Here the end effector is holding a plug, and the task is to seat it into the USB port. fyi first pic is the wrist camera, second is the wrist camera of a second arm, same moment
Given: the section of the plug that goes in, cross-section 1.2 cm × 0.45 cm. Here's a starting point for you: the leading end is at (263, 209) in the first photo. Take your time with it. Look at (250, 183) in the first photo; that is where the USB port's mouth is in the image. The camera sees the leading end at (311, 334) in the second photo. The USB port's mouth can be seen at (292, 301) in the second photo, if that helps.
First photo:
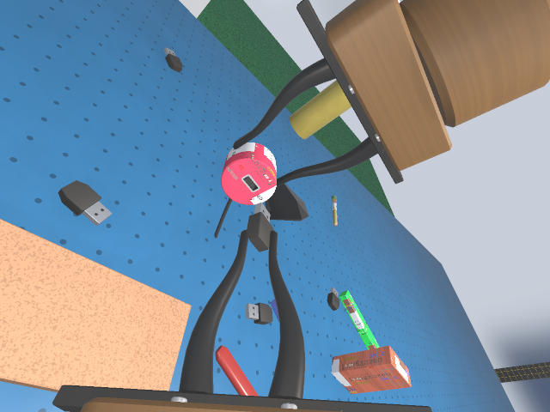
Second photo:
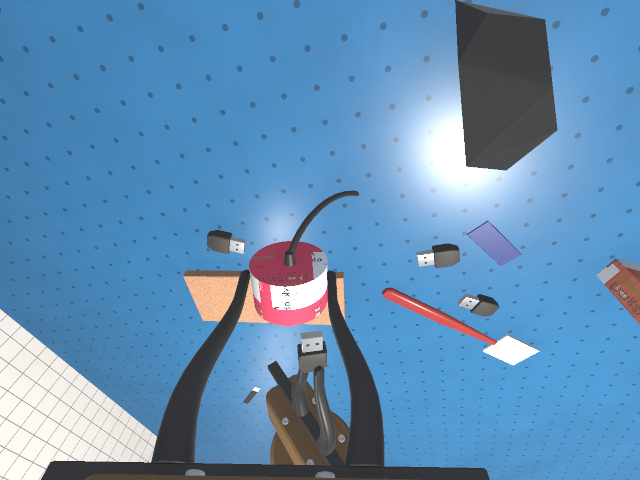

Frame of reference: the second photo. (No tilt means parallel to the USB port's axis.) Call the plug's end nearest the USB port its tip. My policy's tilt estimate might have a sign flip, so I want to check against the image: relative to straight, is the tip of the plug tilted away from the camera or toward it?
The tip is tilted toward the camera.
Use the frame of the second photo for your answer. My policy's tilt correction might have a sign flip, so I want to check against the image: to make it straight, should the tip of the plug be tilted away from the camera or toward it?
The tip should be tilted away from the camera.
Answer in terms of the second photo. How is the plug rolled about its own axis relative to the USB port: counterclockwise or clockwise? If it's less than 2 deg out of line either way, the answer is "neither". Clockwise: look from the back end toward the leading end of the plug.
Clockwise
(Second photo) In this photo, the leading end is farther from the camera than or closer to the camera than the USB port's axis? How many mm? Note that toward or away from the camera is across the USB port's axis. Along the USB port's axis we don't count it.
4 mm closer
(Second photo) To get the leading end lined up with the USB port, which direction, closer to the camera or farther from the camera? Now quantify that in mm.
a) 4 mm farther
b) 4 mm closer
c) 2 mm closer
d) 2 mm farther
a
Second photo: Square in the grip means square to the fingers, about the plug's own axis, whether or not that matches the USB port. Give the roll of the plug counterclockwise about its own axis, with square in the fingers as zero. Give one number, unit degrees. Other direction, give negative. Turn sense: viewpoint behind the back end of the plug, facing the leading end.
26
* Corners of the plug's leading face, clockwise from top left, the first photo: (255, 204), (261, 201), (270, 214), (264, 216)
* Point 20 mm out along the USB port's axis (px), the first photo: (248, 200)
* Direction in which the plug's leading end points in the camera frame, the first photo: [0.06, -0.63, 0.77]
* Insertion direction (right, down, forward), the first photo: [0.00, -0.61, 0.80]
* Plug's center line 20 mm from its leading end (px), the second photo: (312, 356)
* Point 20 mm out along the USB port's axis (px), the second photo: (294, 328)
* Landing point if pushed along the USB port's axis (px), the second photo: (311, 306)
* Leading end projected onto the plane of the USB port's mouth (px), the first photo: (263, 190)
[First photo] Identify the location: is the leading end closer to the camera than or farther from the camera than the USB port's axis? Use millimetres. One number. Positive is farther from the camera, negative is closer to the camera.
5
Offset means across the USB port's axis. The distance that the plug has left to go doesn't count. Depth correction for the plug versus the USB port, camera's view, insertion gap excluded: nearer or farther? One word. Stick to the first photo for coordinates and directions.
nearer
